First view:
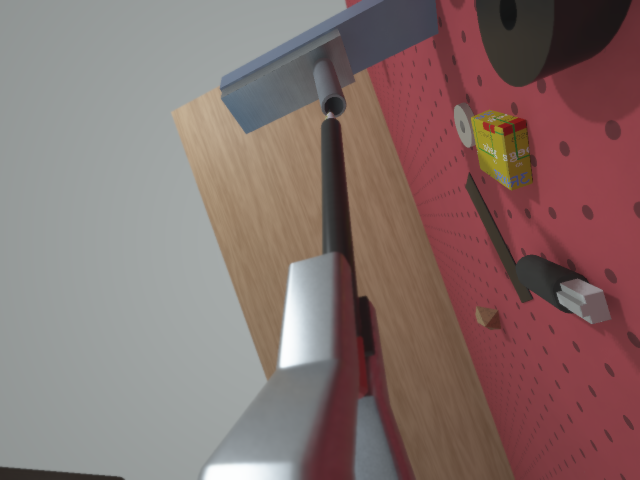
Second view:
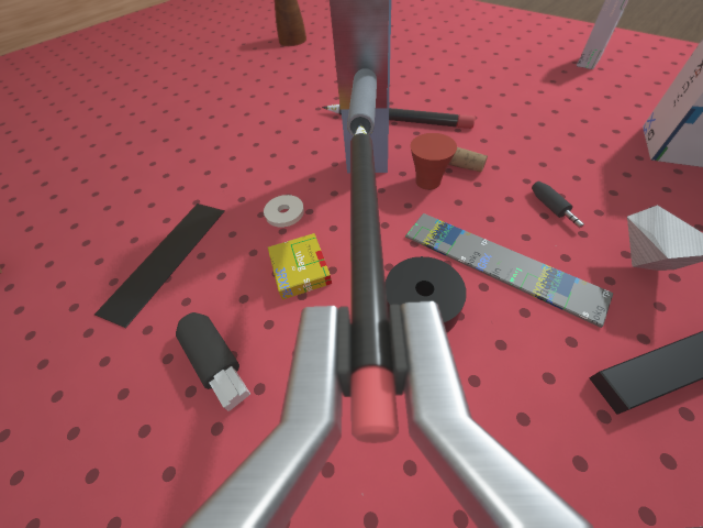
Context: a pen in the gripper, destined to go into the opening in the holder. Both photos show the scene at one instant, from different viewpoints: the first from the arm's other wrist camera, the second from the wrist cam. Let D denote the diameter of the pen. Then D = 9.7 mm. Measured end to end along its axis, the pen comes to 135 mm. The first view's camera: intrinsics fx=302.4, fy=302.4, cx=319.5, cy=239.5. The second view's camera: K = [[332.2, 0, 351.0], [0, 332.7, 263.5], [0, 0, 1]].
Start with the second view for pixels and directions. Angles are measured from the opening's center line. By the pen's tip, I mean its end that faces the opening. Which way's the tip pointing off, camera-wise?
Away from the camera.

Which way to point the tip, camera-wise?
Toward the camera.

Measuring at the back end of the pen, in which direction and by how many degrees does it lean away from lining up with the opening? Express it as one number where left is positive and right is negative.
-4.1°

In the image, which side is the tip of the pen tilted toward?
Left

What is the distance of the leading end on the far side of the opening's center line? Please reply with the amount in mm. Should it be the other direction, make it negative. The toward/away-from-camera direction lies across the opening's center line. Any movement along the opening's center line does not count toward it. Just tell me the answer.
-2.4
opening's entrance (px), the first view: (333, 106)
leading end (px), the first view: (329, 109)
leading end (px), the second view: (360, 124)
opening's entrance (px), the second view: (360, 126)
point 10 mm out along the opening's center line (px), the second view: (359, 138)
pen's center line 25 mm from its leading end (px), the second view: (361, 151)
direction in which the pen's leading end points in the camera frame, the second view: [0.00, -0.75, 0.66]
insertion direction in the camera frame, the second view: [0.07, -0.80, 0.59]
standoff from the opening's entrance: 1.7 mm
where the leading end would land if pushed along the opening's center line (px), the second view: (360, 121)
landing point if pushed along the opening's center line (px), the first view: (329, 108)
